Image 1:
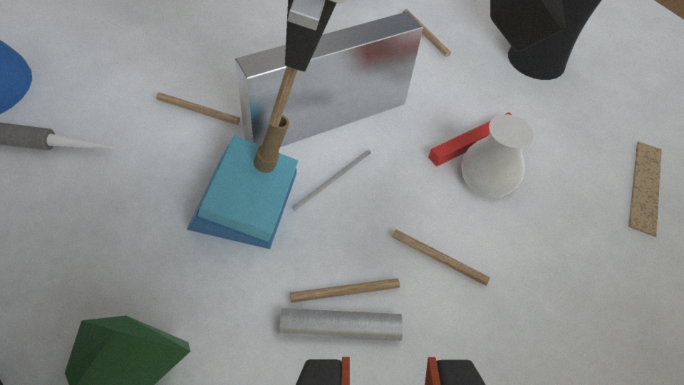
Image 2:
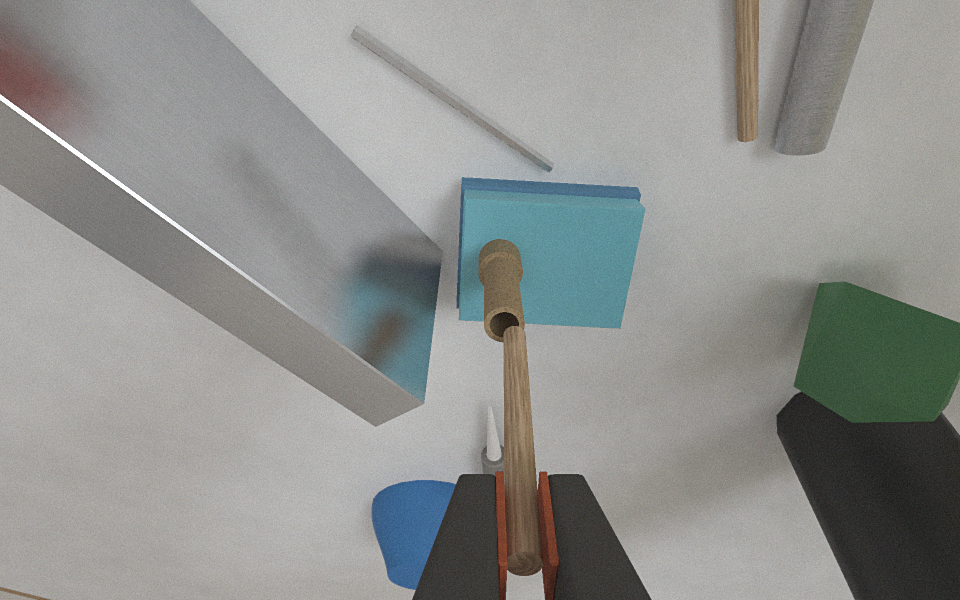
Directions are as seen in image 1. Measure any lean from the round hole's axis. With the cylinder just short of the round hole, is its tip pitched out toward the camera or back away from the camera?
Out toward the camera
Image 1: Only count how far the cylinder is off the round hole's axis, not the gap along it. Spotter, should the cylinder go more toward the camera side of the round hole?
No
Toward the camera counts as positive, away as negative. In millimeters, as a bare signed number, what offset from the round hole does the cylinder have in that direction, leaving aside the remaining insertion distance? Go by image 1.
3.2
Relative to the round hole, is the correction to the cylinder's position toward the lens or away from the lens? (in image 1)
Away from the lens
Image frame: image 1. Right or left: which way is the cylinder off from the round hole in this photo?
It's off to the left.
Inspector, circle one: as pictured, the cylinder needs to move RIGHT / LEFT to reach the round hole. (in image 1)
Right
